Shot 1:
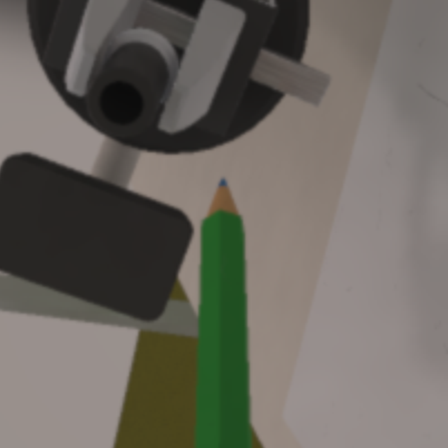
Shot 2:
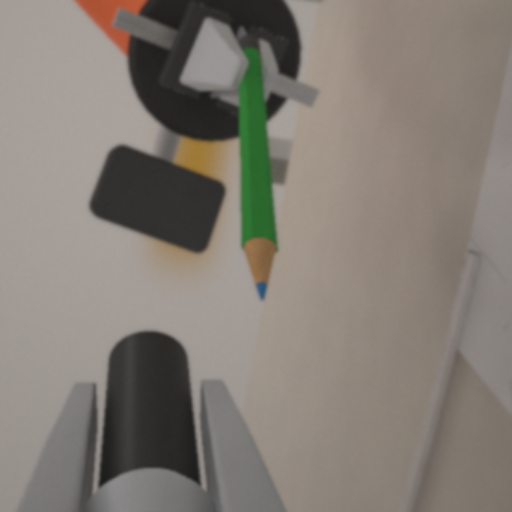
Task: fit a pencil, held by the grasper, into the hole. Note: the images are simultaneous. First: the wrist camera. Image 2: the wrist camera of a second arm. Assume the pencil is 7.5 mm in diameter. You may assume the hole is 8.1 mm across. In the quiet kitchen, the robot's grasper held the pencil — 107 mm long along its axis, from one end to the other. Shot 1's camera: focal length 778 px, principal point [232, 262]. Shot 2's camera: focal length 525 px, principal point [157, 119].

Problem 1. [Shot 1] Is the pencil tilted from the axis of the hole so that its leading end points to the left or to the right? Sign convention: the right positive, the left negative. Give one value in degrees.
-7.0

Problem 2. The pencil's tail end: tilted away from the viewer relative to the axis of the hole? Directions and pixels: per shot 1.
yes

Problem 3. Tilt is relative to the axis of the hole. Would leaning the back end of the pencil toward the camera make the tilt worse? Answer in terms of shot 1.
No

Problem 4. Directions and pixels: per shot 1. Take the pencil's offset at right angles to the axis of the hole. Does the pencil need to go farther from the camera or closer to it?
Closer to the camera, by 3.5 mm.

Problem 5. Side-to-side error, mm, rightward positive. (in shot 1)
20.9 mm

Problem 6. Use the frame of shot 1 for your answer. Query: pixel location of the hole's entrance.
[121, 103]

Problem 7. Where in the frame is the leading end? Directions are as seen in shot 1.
[223, 179]

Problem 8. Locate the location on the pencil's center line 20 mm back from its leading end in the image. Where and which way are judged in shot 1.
[223, 260]

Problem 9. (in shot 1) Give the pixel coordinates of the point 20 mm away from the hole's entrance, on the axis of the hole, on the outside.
[102, 137]

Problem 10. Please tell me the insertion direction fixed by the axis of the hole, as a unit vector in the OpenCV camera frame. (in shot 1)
[0.02, -0.45, 0.89]

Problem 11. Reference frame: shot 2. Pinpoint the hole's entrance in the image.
[148, 361]

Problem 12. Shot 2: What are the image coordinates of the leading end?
[262, 299]

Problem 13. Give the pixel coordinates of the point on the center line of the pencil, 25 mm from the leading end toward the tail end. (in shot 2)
[257, 204]

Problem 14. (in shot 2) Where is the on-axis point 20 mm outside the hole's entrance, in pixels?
[147, 284]

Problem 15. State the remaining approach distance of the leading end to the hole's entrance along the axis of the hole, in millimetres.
12.6 mm

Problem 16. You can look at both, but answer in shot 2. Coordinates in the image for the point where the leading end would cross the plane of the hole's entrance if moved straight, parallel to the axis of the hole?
[278, 350]

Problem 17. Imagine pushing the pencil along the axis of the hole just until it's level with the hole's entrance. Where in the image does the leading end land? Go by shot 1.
[225, 155]

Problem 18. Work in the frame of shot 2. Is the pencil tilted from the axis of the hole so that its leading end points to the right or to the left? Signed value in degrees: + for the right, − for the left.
-10.7
